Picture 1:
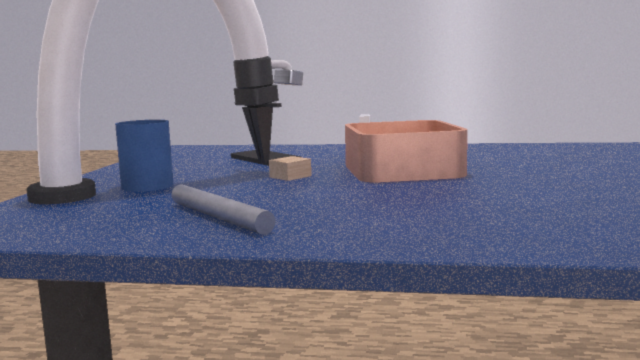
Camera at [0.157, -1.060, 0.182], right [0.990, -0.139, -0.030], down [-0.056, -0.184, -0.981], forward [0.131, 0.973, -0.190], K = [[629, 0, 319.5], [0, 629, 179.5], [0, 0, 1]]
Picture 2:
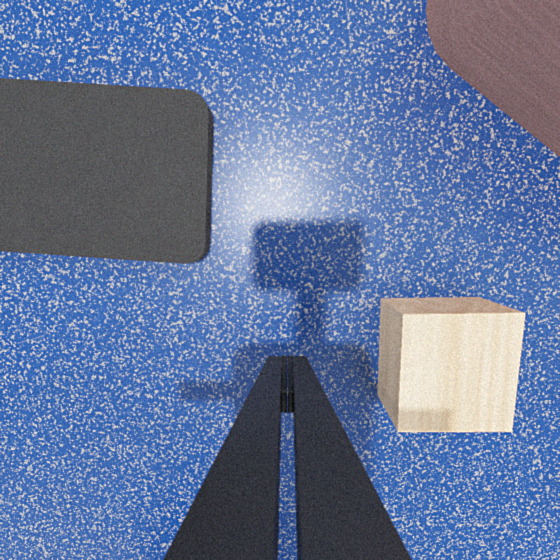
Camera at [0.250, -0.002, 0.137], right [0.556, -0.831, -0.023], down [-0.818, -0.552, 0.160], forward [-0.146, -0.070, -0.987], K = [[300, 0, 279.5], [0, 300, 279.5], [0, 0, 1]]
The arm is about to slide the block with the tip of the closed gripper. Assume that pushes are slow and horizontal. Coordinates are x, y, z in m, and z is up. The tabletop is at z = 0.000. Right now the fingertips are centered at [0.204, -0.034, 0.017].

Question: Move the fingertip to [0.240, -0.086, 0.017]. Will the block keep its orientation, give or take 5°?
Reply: Yes
